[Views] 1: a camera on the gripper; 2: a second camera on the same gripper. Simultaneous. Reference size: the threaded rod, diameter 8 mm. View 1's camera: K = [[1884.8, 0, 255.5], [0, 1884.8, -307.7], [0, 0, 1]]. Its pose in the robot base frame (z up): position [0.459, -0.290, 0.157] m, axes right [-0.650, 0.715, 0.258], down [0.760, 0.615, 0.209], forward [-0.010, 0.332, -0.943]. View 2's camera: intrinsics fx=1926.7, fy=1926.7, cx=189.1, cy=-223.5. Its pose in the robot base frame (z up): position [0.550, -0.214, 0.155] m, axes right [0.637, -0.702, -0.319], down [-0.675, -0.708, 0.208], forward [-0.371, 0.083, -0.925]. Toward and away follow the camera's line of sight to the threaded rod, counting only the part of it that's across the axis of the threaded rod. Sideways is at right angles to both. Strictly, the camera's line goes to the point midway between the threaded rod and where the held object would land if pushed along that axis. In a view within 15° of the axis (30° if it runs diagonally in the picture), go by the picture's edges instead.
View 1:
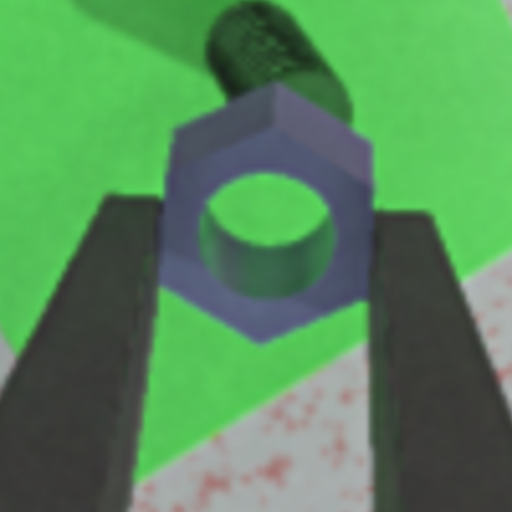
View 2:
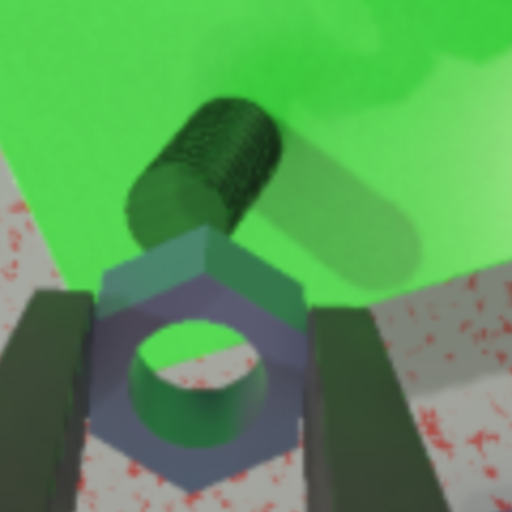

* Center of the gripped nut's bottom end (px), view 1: (269, 185)
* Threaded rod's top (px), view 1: (303, 120)
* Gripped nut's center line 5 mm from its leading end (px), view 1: (267, 223)
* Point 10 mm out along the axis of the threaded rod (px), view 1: (345, 184)
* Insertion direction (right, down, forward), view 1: [-0.26, -0.21, 0.94]
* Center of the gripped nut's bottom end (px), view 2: (200, 329)
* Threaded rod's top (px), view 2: (175, 219)
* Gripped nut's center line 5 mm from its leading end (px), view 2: (198, 370)
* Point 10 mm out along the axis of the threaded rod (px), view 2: (124, 284)
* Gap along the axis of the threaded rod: 11.5 mm
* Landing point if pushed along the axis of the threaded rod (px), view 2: (252, 250)
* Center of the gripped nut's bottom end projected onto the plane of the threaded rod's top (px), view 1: (225, 110)
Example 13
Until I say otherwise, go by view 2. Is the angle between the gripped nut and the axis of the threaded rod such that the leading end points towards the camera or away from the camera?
Away
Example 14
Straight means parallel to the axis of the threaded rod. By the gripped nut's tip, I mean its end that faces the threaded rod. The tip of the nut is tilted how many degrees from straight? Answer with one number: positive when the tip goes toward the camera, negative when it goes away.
-9°
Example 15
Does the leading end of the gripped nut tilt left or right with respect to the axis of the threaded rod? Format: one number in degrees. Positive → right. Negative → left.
-14
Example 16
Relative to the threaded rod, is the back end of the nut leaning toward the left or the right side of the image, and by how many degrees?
Toward the right side, 14 degrees
